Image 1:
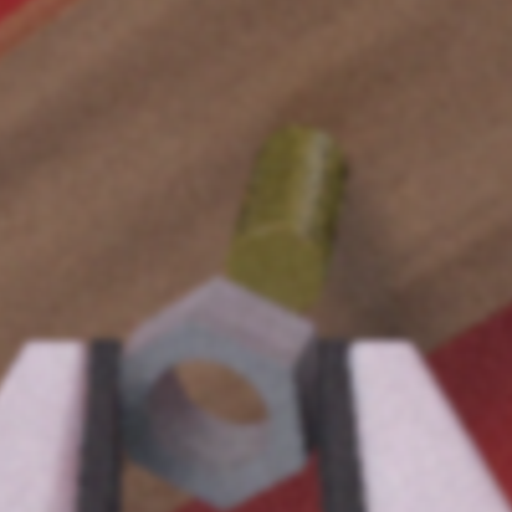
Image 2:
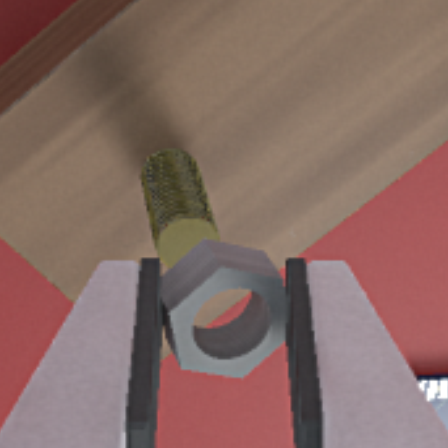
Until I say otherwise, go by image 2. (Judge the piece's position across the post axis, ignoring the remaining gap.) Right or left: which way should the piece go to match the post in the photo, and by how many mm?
Left, 1 mm
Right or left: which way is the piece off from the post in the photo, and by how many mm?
Right, 1 mm
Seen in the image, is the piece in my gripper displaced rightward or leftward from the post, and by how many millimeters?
Rightward, 1 mm
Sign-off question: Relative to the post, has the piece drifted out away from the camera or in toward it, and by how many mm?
In toward the camera, 1 mm
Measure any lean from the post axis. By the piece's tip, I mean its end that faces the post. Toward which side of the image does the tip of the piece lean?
Left
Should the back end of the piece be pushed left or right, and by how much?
Left, 9°
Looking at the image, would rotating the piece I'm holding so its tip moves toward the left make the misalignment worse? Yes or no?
Yes
